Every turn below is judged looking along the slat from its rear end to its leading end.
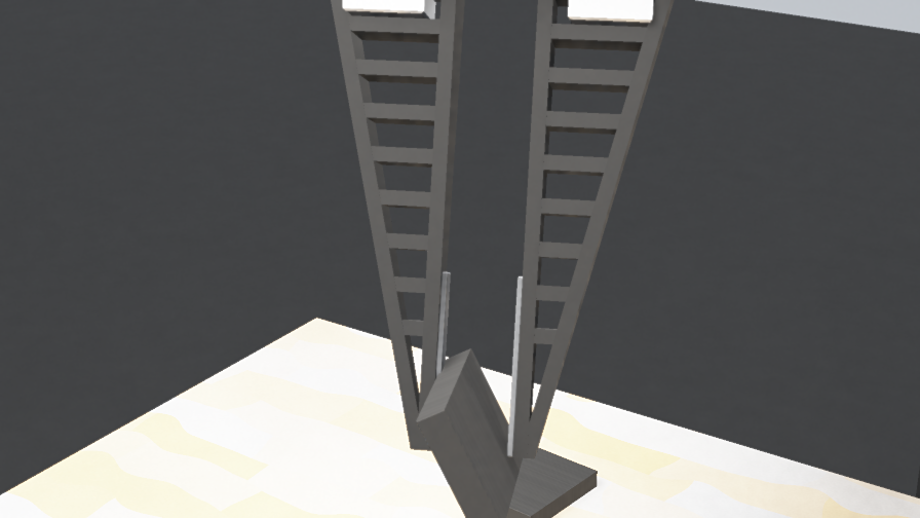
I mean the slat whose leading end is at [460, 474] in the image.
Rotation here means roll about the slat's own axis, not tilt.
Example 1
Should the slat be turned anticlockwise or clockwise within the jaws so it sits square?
Anticlockwise

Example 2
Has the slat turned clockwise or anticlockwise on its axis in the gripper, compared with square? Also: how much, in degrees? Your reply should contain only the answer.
Clockwise, 28°
